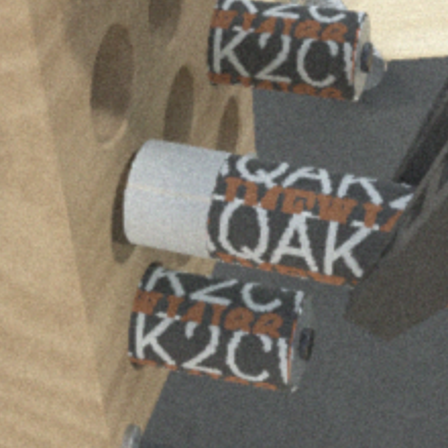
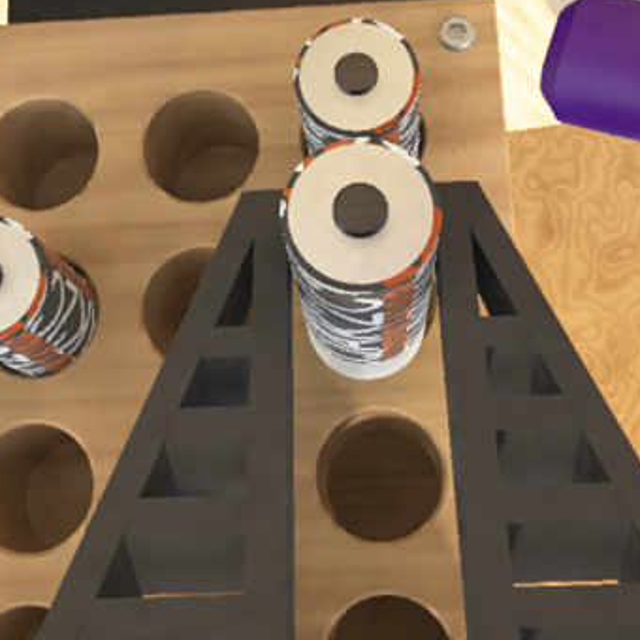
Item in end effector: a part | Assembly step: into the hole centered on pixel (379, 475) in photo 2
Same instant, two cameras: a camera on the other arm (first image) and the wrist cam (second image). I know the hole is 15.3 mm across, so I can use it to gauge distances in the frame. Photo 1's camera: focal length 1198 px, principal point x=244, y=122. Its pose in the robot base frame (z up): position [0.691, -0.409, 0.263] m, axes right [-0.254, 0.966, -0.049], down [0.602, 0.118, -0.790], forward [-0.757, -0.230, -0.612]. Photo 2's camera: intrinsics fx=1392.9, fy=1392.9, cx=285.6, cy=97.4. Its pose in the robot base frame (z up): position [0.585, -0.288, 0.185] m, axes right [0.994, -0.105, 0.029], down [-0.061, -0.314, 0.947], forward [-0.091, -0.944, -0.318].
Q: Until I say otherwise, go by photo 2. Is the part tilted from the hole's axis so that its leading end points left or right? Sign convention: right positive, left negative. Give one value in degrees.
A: -1
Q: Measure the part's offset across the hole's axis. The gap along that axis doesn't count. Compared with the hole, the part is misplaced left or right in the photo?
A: Left
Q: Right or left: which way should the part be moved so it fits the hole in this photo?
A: right
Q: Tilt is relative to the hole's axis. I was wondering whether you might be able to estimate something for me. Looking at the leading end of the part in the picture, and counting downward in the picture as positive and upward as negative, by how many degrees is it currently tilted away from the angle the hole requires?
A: +2°
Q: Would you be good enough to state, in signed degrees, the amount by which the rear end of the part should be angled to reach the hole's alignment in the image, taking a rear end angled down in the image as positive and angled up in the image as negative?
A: +2°
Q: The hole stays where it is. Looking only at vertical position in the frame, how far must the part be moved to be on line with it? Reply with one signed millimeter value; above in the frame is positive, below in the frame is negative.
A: -18.1 mm
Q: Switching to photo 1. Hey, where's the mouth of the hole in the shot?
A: x=115, y=84
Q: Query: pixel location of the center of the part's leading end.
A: x=141, y=190
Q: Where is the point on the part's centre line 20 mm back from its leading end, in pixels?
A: x=283, y=218
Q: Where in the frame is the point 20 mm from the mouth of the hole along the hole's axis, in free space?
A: x=268, y=104
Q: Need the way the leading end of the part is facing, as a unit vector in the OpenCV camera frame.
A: [-0.96, -0.17, 0.24]
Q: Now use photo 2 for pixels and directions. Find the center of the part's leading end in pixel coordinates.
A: x=366, y=321
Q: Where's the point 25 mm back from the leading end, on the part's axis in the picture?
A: x=363, y=275
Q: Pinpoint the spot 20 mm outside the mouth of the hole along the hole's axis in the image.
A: x=375, y=463
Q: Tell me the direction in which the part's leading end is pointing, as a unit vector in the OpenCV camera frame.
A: [0.06, 0.34, 0.94]
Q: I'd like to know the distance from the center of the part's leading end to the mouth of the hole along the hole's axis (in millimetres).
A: 1.2
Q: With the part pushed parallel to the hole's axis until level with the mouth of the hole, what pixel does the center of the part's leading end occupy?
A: x=366, y=322
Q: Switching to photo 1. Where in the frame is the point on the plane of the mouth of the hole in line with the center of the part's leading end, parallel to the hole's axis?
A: x=132, y=189
